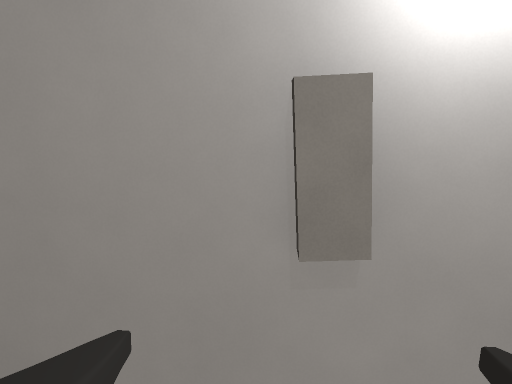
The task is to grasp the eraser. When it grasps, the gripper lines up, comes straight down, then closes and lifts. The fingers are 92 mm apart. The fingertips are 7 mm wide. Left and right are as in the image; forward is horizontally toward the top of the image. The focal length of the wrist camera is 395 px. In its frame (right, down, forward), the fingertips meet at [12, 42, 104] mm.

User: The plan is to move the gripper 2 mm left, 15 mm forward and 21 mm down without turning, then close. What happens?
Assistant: The fingers miss it, and close on air.

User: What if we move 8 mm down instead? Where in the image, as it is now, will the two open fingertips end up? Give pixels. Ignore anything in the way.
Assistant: [140, 325] and [465, 340]

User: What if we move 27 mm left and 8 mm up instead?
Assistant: [14, 357] and [385, 375]
